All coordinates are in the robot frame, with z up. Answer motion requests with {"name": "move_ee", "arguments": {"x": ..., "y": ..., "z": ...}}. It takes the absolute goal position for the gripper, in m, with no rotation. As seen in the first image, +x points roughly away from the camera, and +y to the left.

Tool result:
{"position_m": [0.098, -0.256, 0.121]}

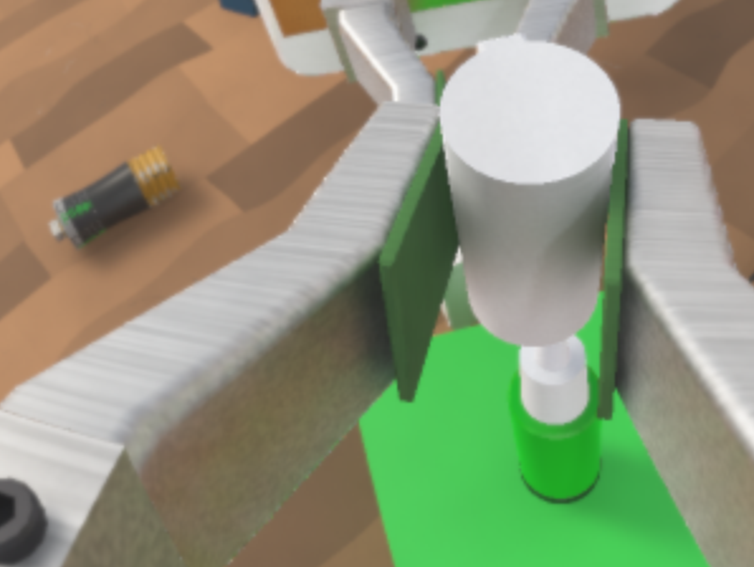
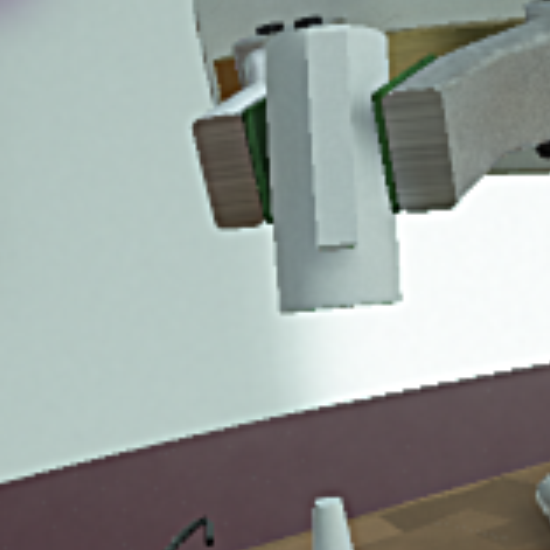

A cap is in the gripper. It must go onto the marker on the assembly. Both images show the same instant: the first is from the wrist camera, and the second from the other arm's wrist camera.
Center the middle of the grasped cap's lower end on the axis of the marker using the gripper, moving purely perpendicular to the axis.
{"name": "move_ee", "arguments": {"x": 0.106, "y": -0.257, "z": 0.121}}
